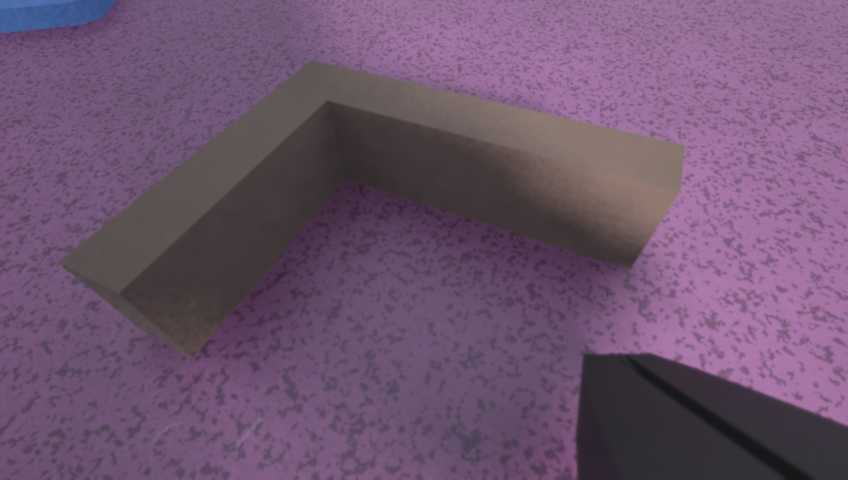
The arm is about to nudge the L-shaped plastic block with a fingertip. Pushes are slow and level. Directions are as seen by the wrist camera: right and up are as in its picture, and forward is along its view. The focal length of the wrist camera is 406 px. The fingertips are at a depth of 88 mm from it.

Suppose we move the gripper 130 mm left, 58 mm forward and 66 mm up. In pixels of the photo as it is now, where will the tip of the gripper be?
[174, 137]

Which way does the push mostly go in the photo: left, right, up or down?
left

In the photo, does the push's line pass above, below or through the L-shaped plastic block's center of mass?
Below it

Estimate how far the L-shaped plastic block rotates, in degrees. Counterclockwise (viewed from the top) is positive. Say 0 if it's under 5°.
-28

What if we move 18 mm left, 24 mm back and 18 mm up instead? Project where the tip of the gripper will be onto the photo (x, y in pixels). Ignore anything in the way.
[570, 309]

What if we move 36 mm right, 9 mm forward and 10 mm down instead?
[747, 402]
